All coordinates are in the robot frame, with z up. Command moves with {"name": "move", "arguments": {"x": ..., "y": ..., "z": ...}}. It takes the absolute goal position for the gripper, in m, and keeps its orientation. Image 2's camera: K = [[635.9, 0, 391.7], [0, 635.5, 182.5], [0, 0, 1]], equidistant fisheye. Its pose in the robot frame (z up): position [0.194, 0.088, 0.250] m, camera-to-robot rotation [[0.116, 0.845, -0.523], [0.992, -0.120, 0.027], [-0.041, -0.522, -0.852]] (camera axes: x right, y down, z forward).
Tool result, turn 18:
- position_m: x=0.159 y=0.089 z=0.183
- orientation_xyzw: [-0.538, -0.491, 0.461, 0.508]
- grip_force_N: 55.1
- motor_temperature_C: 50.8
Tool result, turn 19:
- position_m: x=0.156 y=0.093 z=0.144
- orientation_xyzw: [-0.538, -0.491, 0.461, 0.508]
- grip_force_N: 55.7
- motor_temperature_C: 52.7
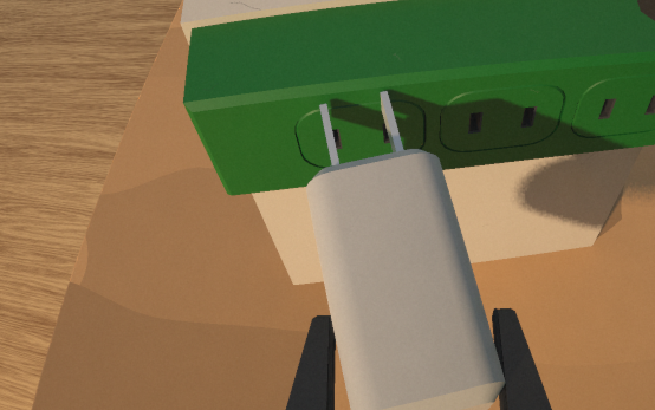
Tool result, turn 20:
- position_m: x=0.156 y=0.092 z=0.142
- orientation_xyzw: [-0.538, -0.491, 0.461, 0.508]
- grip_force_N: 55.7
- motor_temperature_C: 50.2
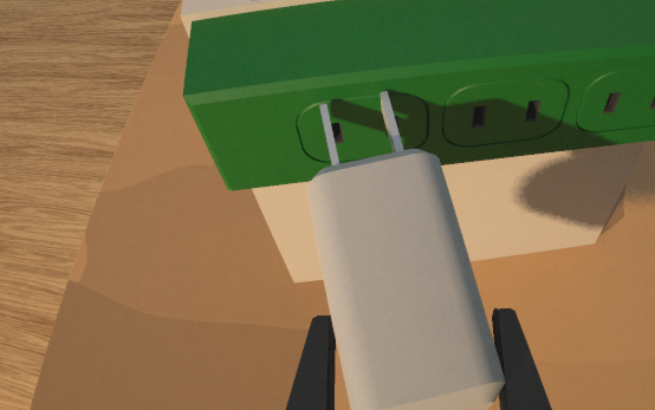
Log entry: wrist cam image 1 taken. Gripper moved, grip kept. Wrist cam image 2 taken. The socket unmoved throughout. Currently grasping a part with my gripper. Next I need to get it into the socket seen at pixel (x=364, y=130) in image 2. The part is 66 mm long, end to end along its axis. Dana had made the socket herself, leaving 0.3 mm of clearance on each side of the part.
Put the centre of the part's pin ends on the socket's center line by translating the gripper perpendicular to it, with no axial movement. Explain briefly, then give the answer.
Now at x=0.156 y=0.092 z=0.142
Move by x=0.000 y=0.001 z=-0.011
x: 0.156 + 0.000 = 0.156
y: 0.092 + 0.001 = 0.093
z: 0.142 - 0.011 = 0.131
So: {"name": "move", "arguments": {"x": 0.156, "y": 0.093, "z": 0.131}}
